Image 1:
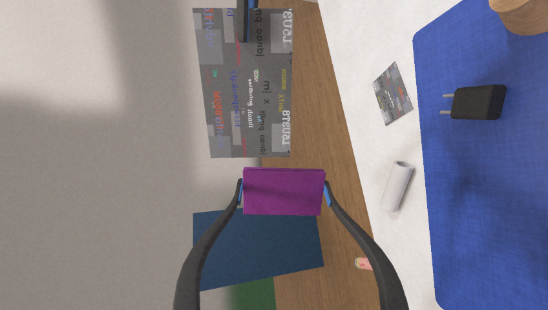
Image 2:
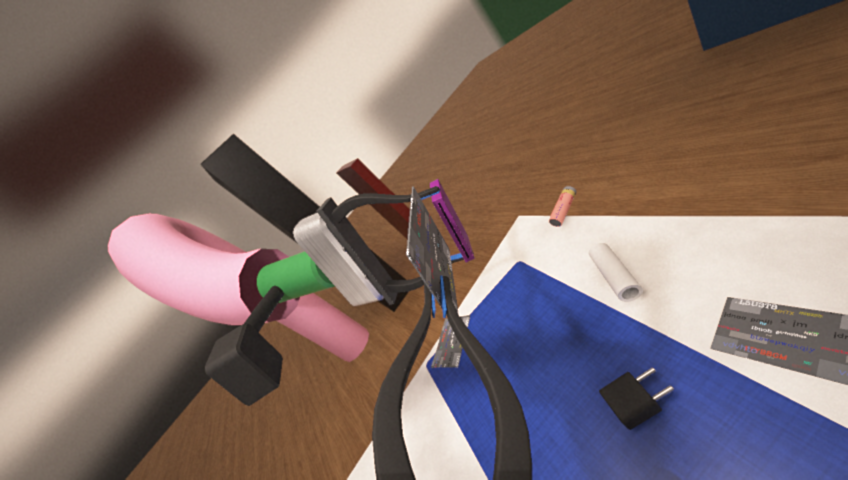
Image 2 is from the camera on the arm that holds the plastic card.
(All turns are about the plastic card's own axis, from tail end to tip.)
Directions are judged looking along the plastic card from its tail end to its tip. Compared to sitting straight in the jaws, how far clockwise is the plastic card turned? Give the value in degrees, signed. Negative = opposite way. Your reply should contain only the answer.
-30
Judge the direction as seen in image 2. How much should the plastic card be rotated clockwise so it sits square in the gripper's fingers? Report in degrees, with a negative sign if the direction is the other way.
30
